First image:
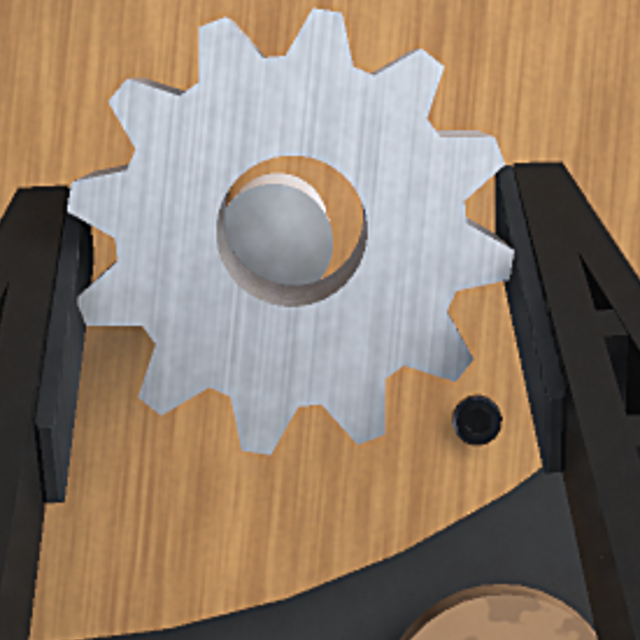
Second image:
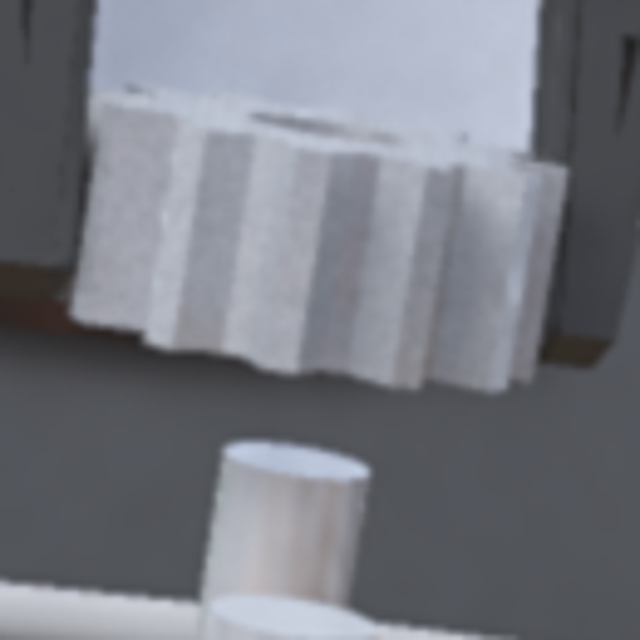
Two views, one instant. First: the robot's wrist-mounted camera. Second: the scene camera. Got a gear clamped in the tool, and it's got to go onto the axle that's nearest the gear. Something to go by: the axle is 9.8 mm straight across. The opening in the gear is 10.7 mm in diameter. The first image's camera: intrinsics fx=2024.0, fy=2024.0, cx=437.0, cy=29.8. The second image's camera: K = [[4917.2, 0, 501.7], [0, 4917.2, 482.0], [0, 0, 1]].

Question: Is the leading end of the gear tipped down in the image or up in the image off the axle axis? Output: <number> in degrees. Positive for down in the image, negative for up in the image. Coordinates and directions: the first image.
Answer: -1.6
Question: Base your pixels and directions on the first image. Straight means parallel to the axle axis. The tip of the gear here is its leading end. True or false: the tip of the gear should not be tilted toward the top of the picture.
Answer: True
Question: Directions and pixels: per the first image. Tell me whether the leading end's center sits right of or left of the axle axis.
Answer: right
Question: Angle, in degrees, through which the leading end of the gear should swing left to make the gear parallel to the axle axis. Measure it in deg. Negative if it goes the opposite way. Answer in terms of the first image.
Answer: 0.5
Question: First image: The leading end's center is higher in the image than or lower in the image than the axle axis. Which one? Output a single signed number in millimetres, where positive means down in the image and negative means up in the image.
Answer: -2.6
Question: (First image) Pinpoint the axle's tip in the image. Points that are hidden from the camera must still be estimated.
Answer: (273, 243)
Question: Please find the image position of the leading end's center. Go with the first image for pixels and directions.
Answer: (293, 216)
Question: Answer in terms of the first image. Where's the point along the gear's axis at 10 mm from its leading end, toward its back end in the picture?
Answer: (292, 226)
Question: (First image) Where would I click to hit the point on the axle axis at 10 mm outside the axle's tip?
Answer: (271, 251)
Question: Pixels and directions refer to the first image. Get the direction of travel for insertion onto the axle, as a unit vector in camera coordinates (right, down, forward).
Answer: [-0.07, 0.04, 1.00]
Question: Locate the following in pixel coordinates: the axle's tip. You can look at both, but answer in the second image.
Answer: (296, 461)
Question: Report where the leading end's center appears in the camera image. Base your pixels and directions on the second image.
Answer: (295, 338)
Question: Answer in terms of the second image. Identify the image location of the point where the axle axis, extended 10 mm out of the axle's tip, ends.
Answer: (320, 315)
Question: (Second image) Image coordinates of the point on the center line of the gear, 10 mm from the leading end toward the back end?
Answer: (320, 189)
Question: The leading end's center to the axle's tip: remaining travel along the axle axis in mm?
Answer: 8.6 mm
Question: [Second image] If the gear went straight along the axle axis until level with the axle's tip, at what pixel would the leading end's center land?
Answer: (275, 465)
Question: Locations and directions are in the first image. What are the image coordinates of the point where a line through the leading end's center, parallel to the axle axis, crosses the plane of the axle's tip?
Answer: (294, 211)
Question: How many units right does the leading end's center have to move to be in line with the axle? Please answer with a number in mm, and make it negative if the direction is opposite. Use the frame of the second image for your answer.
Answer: 1.4
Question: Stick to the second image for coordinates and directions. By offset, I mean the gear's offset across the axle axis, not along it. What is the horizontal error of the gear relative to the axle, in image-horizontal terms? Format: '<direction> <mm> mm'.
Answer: left 1.4 mm
